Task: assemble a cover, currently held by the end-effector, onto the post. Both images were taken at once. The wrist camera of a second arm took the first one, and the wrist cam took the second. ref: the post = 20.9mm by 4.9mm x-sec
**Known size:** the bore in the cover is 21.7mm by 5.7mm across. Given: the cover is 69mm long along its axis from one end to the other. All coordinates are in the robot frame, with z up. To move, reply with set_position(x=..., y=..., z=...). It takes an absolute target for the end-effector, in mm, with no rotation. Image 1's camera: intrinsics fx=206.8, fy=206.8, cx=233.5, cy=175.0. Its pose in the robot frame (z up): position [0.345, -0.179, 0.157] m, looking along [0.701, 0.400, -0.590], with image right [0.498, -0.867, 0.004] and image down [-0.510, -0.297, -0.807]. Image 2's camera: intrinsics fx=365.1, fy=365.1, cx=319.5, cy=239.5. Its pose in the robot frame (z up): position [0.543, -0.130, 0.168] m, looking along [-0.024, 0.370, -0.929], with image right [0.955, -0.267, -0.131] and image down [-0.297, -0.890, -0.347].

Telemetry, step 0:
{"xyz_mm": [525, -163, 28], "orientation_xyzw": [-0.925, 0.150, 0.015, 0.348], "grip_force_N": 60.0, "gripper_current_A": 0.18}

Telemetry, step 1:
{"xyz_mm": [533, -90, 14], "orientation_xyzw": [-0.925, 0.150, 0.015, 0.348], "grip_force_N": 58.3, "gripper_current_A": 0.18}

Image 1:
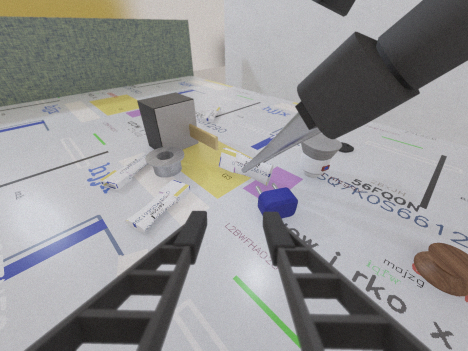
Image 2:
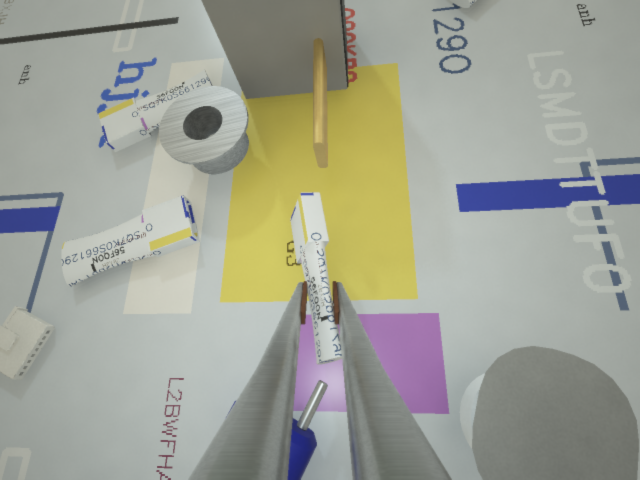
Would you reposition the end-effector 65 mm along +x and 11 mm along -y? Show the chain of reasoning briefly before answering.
Now at [533, -90, 14]
Move by [65, -11, 0]
x: 533 + 65 = 598
y: -90 - 11 = -101
z: 14 + 0 = 14
Answer: set_position(x=598, y=-101, z=14)

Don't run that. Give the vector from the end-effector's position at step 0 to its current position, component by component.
[8, 73, -14]
